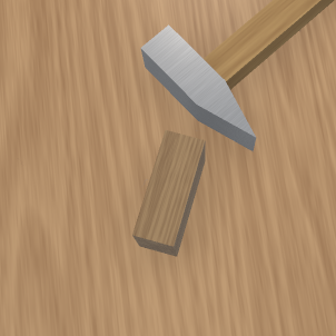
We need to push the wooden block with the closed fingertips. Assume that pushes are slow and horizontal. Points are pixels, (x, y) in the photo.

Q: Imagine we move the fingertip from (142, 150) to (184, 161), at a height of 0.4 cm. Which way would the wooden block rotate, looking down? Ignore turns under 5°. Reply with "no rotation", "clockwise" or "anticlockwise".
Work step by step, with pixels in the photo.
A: In the photo, it goes mostly right.
The center of mass is at (171, 195). Projected to the push's height, it's at (172, 201).
The push's line passes above the center of mass.
Pushing right, above the center of mass, turns it clockwise.
Answer: clockwise
